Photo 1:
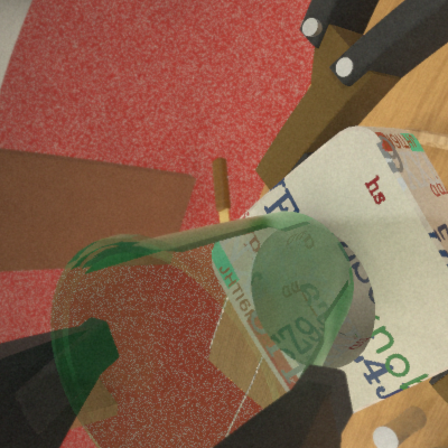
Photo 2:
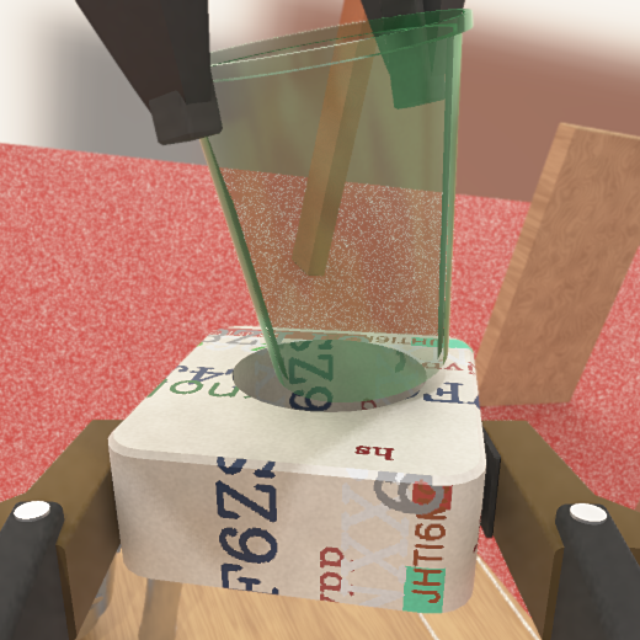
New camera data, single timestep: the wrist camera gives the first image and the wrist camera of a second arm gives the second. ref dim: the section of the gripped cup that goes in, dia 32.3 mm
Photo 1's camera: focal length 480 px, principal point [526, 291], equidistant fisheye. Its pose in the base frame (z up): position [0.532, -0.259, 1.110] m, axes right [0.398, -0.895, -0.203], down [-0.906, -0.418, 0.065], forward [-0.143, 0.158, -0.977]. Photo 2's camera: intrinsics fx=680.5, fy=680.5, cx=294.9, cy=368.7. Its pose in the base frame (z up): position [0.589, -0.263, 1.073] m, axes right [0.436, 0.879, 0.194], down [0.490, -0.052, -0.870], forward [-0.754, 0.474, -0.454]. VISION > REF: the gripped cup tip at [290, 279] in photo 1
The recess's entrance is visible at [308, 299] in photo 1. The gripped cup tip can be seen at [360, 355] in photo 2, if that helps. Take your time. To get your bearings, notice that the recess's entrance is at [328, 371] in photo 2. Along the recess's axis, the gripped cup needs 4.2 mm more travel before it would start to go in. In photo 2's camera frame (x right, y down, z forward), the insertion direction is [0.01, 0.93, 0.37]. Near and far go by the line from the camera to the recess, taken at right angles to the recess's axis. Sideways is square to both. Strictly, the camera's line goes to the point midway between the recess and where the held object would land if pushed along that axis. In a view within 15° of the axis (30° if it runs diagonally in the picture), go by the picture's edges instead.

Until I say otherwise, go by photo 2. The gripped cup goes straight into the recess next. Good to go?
No. Tilt the gripped cup's back end 8° right and 8° farther from the camera, pivoting on its tip. Shift the gripped cup 5.9 mm left and 2.5 mm farther from the camera. Then push it straight in.

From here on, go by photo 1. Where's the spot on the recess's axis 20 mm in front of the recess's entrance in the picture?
[258, 328]

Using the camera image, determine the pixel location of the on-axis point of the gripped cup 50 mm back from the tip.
[166, 382]

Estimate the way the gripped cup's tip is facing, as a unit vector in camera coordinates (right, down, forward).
[-0.05, -0.32, 0.95]

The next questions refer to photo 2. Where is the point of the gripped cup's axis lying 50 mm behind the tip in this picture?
[320, 68]

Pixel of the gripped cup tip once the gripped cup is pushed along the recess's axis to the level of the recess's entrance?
[359, 376]

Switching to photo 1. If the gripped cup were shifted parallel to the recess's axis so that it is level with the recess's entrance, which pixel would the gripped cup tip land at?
[300, 274]
